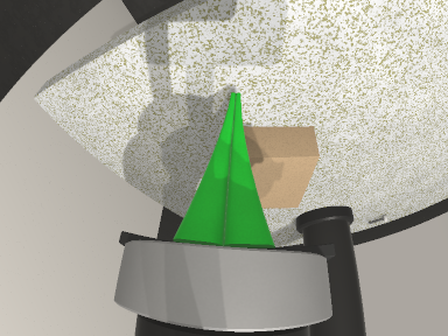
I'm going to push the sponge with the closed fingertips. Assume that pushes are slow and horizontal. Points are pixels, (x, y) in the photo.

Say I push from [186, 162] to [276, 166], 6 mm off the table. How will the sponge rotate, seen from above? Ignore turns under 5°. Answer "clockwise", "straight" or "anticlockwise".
straight

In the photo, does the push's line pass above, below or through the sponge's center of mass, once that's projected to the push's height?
Through it

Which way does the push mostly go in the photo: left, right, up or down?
right
